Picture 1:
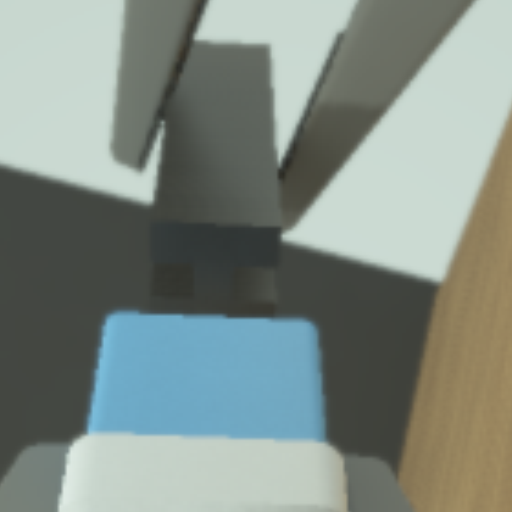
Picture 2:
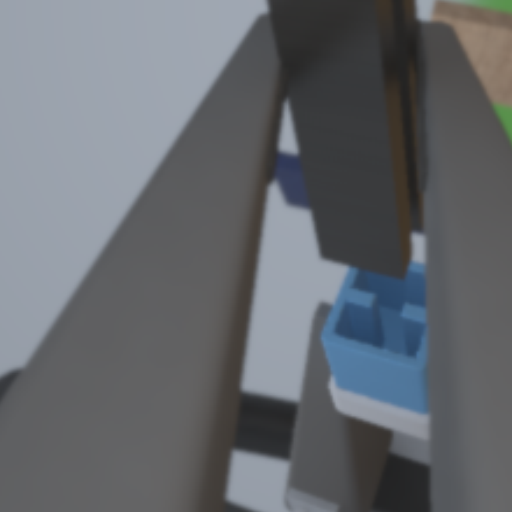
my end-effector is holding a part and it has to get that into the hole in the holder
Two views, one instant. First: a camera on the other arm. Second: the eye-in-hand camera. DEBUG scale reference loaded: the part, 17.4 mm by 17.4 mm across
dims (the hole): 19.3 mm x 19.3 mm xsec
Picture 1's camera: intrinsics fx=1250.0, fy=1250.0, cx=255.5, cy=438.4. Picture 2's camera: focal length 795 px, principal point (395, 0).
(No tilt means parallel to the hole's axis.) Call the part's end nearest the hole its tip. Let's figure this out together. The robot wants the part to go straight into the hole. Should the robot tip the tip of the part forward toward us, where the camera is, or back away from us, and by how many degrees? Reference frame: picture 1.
Back away from us, 3 degrees.
